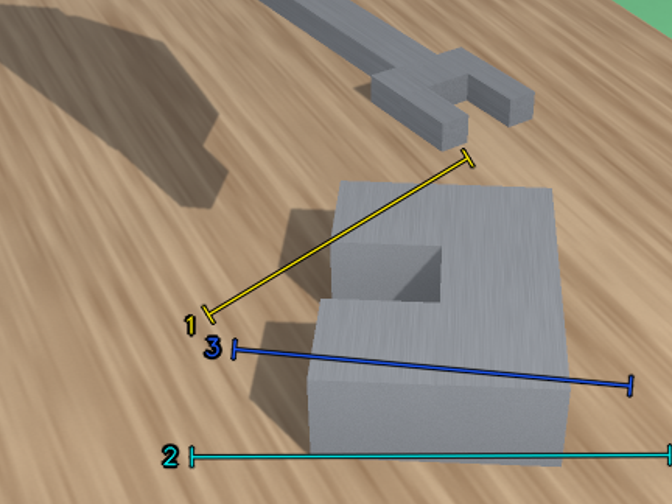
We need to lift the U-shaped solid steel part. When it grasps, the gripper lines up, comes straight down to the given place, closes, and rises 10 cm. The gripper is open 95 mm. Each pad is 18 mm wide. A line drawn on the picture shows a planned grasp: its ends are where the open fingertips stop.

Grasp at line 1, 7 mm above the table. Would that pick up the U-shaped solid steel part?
No.
